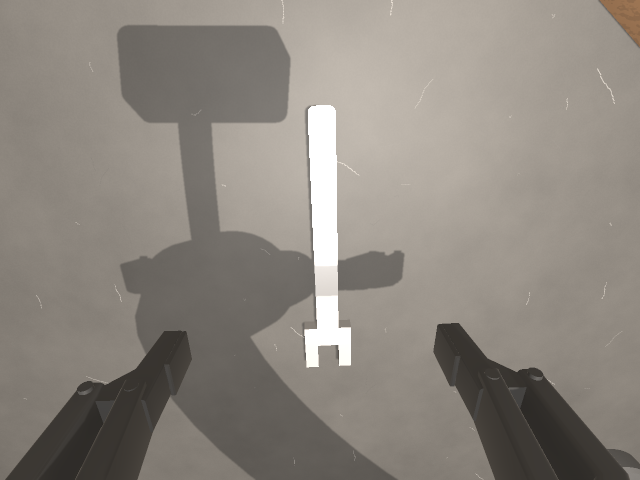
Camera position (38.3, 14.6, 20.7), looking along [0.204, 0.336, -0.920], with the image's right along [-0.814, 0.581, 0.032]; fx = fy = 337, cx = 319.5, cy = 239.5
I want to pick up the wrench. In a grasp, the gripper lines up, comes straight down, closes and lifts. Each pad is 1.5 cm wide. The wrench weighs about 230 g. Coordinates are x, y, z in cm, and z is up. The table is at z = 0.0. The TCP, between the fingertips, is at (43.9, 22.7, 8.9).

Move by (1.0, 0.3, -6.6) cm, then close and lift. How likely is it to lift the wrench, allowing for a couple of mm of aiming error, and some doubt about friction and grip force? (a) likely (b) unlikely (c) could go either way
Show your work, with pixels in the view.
Open fingertips: (216, 284) and (387, 280)
Their height above the table: 2.3 cm
Way in: clear.
Between the pads: nothing. They close 1.4 cm short of it.
Answer: b

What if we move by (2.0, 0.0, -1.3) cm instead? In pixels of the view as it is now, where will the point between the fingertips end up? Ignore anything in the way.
(279, 343)

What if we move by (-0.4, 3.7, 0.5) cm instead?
(367, 396)

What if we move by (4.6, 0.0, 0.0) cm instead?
(232, 389)

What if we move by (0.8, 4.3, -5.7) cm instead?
(341, 331)

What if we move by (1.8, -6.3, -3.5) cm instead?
(205, 227)
